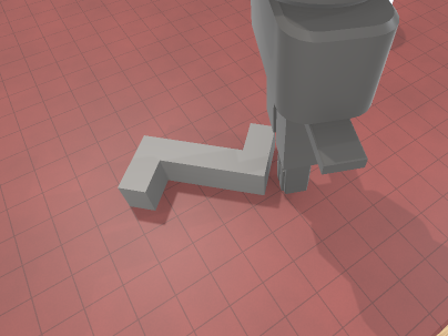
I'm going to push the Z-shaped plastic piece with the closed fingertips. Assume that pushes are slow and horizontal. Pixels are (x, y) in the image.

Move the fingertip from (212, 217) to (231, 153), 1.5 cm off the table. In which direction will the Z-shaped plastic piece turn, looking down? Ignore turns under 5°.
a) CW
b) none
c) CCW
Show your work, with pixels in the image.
In the image, it goes mostly up.
The center of mass is at (204, 165).
The push's line passes right of the center of mass.
Pushing up, right of the center of mass, turns it counterclockwise.
Answer: c
